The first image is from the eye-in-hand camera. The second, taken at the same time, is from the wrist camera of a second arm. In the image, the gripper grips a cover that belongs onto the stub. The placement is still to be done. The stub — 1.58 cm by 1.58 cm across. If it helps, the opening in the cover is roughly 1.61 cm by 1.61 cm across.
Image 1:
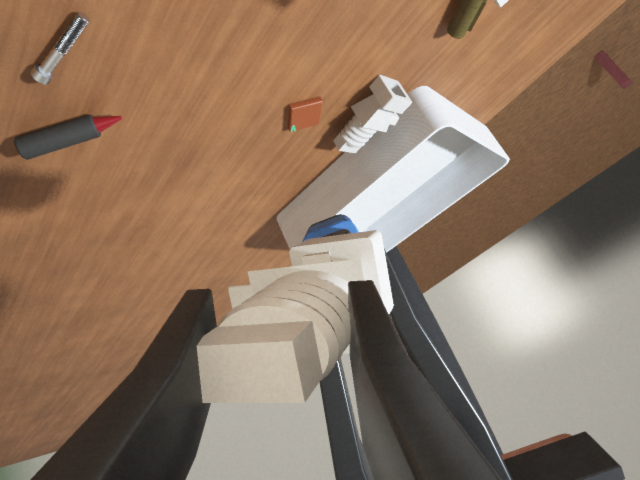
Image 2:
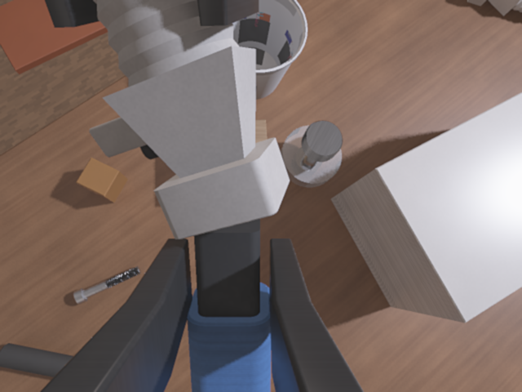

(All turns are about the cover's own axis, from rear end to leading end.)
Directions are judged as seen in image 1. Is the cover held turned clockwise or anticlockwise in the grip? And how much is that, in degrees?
8.1° anticlockwise

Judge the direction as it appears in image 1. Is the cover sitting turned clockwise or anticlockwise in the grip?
Anticlockwise

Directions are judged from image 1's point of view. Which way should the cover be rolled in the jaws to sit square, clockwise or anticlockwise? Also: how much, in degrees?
8.1° clockwise

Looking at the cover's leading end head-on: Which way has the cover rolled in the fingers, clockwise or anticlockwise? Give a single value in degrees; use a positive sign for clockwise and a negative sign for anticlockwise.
8.1
